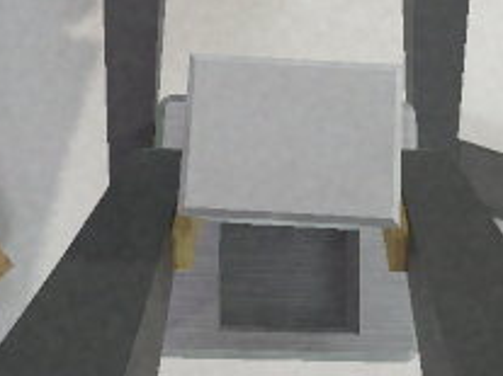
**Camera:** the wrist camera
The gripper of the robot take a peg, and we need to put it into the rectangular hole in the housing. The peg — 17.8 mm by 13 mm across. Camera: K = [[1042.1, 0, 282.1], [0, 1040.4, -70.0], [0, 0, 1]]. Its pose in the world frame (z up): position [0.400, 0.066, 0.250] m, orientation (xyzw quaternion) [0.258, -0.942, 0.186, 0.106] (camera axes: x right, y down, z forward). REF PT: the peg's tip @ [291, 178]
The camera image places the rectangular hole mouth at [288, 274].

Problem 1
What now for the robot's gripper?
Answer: Swing the peg's rear end 2° to the right and 2° toward the top of the picture, pivoting on its leading end. Shift the peg 13 mm toward the bottom of the picture. Then guide it straight in.
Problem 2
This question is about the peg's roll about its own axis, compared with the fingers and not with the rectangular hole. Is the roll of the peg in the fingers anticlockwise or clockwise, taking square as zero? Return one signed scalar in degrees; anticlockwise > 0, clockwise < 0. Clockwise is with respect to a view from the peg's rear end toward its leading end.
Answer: -3
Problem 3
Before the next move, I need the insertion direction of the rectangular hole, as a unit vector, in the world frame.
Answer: [-0.24, -0.12, -0.96]
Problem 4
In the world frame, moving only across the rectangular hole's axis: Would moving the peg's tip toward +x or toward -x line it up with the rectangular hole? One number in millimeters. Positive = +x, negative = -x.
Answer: -6
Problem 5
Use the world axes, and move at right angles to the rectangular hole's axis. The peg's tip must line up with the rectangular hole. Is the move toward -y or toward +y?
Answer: +y
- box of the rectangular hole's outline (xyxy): [215, 217, 359, 334]
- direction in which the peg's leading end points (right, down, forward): [0.01, 0.28, 0.96]
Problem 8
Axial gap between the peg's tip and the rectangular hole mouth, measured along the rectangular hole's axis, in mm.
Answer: Hard to tell when looking along the axis: about 1 to 17 mm. A look from the side would settle it.
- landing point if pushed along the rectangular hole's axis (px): [289, 182]
